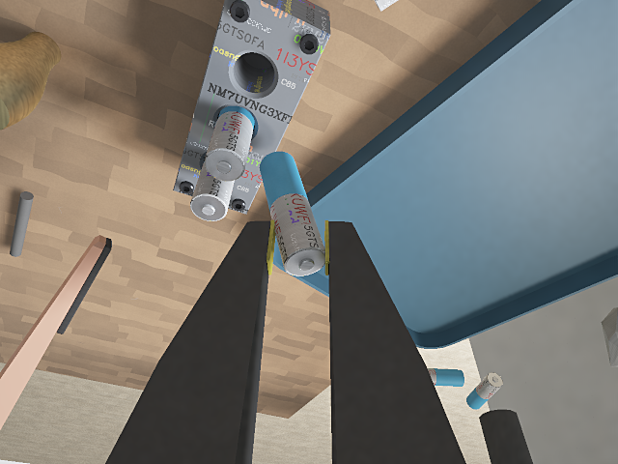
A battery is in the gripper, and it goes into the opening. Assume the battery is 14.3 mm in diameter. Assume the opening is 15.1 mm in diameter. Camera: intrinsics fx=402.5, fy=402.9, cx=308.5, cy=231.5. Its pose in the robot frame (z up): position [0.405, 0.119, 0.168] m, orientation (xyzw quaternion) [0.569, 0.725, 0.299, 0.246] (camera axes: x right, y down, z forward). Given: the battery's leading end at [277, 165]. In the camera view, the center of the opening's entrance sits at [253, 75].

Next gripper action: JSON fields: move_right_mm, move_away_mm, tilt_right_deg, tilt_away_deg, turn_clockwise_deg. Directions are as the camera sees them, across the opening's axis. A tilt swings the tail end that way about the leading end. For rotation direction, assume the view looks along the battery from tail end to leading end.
{"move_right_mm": -14.5, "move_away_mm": -28.9, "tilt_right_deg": -15, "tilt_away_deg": 1, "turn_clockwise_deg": 0}
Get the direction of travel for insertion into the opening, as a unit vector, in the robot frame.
[0.00, 0.00, -1.00]
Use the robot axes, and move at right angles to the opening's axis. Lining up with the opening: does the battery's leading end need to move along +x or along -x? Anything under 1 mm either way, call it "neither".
-x
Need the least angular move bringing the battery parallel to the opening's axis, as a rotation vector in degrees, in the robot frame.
[15, 1, 0]
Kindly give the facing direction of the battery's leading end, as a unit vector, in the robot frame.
[0.01, -0.25, -0.97]
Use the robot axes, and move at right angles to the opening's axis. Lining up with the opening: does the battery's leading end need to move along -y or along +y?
-y
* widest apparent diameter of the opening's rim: 43 px
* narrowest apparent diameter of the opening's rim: 39 px
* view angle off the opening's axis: 26°
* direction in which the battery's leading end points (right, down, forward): [-0.23, -0.72, 0.65]
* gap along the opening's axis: 11.5 mm
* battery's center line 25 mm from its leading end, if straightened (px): [272, 207]
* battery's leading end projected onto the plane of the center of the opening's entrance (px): [279, 149]
